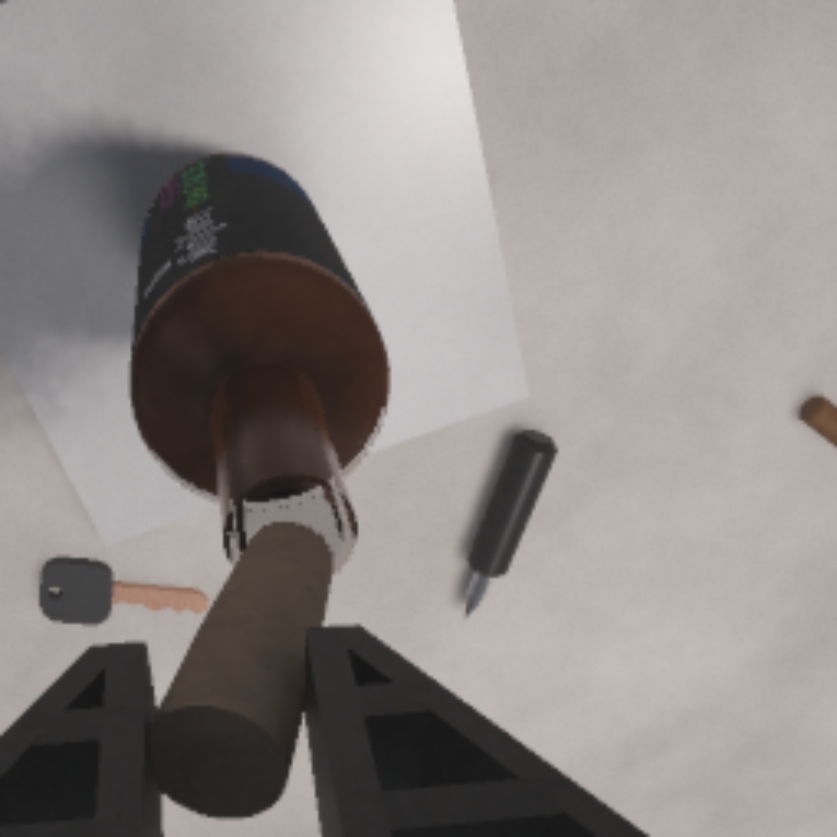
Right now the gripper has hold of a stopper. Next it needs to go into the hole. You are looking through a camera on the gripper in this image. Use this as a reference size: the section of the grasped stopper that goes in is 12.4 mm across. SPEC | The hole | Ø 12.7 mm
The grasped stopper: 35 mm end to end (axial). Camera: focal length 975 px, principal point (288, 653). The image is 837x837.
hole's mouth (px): (290, 537)
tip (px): (289, 561)
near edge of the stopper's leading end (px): (282, 521)
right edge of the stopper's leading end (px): (333, 558)
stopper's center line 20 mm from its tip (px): (252, 661)
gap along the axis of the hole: 4.6 mm
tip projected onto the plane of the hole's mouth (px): (285, 541)
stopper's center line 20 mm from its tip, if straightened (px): (309, 665)
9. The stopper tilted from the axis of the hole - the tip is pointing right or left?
right
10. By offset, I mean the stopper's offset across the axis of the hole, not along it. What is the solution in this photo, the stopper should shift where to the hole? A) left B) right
B
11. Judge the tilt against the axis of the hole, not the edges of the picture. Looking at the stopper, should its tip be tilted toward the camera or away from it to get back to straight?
toward
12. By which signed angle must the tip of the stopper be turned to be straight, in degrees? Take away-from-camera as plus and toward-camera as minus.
-3.6°
